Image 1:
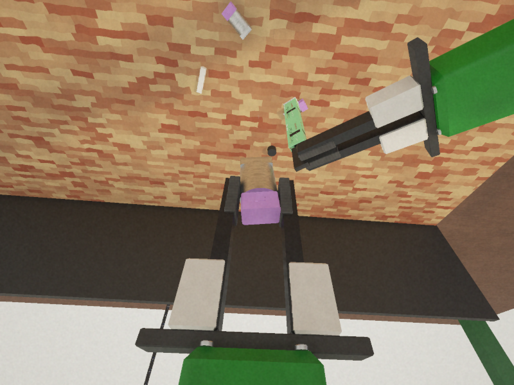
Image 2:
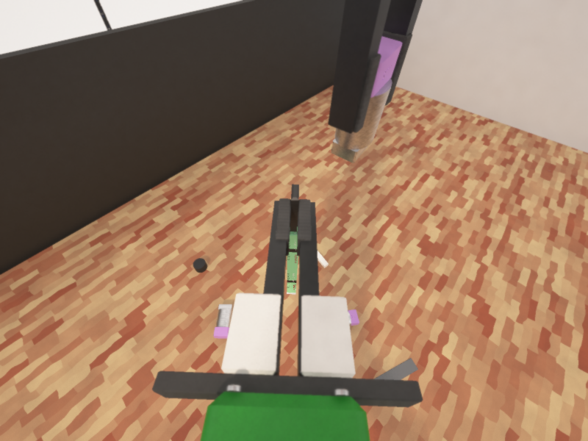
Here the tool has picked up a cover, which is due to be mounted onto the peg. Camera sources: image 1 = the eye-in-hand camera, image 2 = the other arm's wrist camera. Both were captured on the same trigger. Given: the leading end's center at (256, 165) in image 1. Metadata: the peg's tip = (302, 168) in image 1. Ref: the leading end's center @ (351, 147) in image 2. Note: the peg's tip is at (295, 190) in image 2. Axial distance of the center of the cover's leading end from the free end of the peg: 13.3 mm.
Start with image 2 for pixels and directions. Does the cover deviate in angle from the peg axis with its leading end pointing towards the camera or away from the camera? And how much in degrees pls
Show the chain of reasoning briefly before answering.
Leading end at (351, 147)
10 mm back along its center line: (355, 133)
If it were straight, that would be at (355, 131)
The difference has a component of 1.0 px towards the camera
At about 0.98 px/mm, that's 1.0 / 0.98 = 1.0 mm
Its back end leans asin(1.0 / 10) = 6° that way, so its leading end points away from the camera
So: 6 deg away
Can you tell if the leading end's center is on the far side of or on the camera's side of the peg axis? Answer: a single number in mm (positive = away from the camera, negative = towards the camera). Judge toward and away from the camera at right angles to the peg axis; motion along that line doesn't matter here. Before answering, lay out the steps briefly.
Image 2: leading end at (351, 147), peg at (295, 190)
Image 1: leading end at (256, 165), peg at (302, 168)
Let g be the gap along the axis, d the offset away from image 2's camera, and s the offset to the right in image 2
s ≈ 28.7 mm
In image 2 it looks 27.1 mm out along the axis: 0.71 g + 0.69 d - 0.1 s = 27.1
In image 1 it looks -34.1 mm across the axis (right is positive): -0.98 d - 0.18 s = -34.1
Solving: g = 13.5 mm, d = 29.5 mm
So: +29.5
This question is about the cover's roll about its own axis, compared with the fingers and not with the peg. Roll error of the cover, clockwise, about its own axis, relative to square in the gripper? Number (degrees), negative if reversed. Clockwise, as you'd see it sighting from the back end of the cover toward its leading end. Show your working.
Across its leading end, its midline runs from (340, 141) to (363, 152)
Square in the fingers, that would run from (340, 141) to (362, 152)
So it's rolled about 2° counterclockwise
So: -2
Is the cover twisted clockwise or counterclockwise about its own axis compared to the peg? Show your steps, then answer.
Across its leading end, its midline runs from (340, 141) to (363, 152)
Matched to the peg, that would run from (338, 146) to (364, 147)
So it's rolled about 33° clockwise
So: clockwise
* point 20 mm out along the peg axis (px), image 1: (304, 184)
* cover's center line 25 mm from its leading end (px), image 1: (258, 186)
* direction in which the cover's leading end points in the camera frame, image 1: [-0.06, -0.68, 0.73]
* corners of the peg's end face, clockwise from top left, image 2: (293, 184), (297, 184), (297, 197), (293, 197)
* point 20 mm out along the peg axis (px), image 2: (296, 162)
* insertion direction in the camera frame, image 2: [-0.02, 0.63, 0.78]
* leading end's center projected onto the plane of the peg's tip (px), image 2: (347, 164)
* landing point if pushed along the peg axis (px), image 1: (256, 155)
